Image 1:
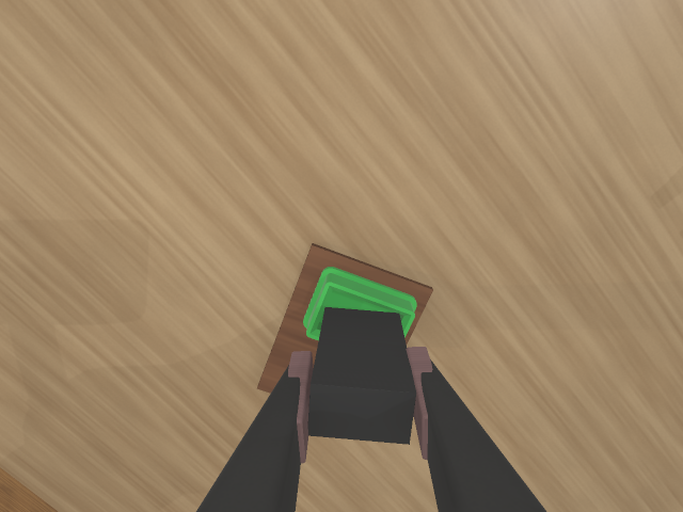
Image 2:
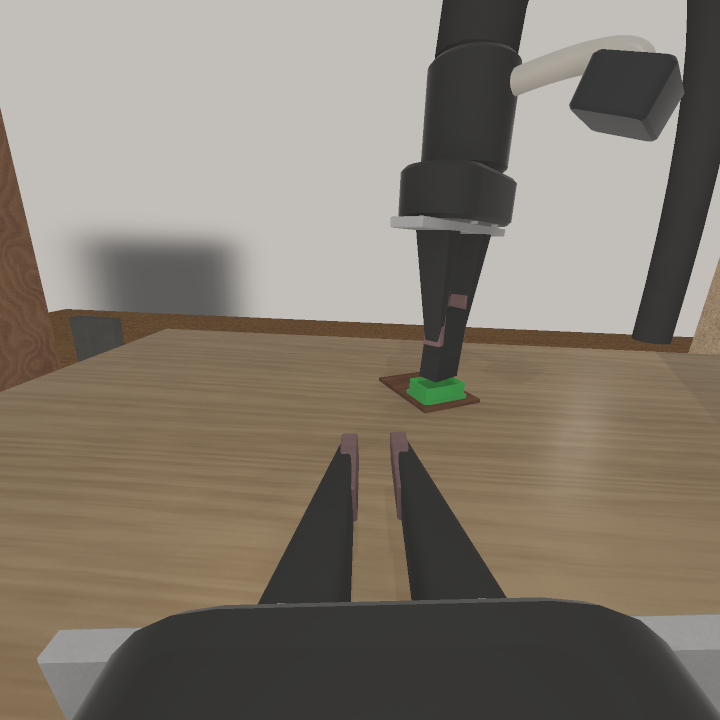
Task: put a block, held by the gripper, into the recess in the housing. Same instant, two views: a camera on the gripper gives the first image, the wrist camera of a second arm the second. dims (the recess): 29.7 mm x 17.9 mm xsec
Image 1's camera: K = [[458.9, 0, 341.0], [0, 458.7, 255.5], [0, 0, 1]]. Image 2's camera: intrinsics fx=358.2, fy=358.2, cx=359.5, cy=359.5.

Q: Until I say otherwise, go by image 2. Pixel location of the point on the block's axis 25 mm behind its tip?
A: [443, 345]
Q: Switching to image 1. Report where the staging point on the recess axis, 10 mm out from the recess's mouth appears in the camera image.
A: [360, 337]
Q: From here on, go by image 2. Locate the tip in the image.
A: [438, 375]
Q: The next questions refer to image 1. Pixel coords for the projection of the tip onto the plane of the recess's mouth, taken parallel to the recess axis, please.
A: [360, 324]
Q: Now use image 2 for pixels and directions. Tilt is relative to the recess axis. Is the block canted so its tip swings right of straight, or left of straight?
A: Left
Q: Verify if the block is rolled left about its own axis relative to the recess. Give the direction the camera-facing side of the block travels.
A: no
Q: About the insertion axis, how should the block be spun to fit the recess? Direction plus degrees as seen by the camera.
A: CW 17°
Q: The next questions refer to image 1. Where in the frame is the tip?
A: [360, 329]
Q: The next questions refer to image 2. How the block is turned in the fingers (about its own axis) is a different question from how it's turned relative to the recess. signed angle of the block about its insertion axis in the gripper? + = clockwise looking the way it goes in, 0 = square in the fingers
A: +7°
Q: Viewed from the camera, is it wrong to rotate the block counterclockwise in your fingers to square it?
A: No
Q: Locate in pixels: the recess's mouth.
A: [437, 381]
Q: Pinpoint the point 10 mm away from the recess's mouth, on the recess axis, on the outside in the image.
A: [438, 369]
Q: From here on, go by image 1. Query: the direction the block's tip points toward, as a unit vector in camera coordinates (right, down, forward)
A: [0.04, -0.27, 0.96]
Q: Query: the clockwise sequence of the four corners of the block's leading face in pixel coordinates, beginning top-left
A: [324, 306], [399, 312], [394, 351], [322, 345]
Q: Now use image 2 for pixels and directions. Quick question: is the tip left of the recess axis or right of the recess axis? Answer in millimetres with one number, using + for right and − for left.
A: 0
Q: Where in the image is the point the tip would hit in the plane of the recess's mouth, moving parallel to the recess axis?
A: [437, 381]
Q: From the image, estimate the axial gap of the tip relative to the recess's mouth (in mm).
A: 4
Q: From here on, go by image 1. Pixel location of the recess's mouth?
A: [360, 324]
